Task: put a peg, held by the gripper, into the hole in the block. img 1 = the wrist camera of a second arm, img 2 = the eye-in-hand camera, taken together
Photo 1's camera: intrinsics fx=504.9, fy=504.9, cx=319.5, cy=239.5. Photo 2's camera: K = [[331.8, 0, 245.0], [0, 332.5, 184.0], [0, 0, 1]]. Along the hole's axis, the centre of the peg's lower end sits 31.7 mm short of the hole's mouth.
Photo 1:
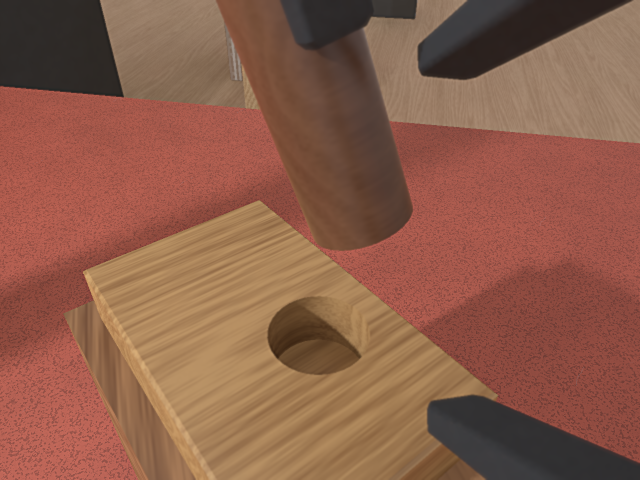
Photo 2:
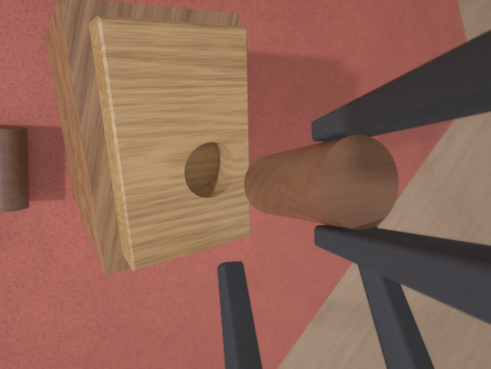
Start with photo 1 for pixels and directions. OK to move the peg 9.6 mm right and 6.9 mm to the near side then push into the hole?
No. That move goes the wrong way. Swing the peg's tail end 19° right and 5° to the near side, pivoting on its tip. Move the peg 9.6 mm left and 6.9 mm to the near side. Then guide it straight in.
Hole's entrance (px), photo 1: [318, 332]
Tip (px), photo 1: [361, 219]
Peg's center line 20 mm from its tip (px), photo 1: [334, 141]
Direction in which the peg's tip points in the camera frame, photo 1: [0.32, 0.80, 0.50]
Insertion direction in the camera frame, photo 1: [0.00, 0.78, 0.62]
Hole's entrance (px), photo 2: [211, 170]
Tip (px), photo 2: [271, 184]
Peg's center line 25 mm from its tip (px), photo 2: [301, 183]
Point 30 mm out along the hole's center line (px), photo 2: [245, 186]
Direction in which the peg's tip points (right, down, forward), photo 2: [-0.33, 0.01, 0.94]
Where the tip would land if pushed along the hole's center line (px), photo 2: [232, 168]
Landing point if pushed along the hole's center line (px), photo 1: [355, 314]
